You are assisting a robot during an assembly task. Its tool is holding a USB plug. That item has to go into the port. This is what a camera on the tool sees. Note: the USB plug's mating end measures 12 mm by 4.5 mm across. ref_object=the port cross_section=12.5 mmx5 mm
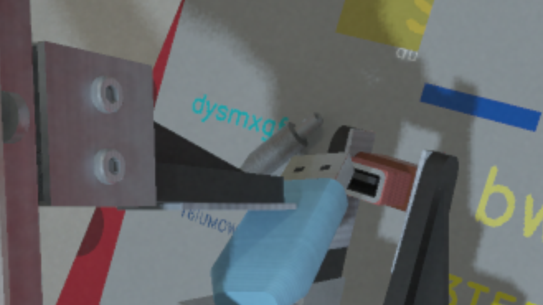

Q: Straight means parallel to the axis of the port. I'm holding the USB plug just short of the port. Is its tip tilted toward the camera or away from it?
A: Away from the camera.
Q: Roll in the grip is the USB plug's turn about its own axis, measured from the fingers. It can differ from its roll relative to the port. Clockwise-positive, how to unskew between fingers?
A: +3°
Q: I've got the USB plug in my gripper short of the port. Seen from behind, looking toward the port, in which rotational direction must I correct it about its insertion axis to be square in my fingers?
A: Clockwise
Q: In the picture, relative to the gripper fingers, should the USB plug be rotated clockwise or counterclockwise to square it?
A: It should be rotated clockwise.
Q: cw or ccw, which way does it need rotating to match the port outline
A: cw
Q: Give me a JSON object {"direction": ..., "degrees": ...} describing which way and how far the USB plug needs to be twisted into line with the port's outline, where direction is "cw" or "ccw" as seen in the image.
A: {"direction": "cw", "degrees": 17}
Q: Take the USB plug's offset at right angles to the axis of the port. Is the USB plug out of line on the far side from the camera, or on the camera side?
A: On the camera side, 3 mm.
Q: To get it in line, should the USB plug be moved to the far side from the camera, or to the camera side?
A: To the far side from the camera, 3 mm.
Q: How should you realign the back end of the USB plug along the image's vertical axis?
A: Tilt it up
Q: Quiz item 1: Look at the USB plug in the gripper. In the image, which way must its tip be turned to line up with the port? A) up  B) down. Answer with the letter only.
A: B
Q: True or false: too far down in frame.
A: False
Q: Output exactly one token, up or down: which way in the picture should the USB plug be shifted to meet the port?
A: down
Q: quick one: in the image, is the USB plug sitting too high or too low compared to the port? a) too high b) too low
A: a
